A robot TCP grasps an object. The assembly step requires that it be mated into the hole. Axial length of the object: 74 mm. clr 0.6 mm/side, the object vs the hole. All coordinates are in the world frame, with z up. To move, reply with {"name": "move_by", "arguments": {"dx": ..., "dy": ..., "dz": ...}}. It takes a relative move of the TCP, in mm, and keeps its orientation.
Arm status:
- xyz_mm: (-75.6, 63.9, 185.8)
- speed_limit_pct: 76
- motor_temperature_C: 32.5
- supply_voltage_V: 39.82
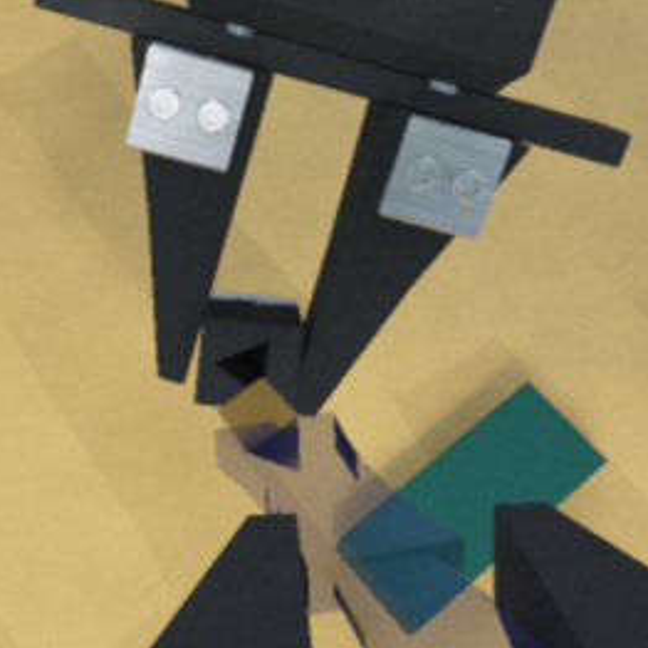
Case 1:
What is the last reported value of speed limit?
76%
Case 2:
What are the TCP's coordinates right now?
(-75.6, 63.9, 185.8)
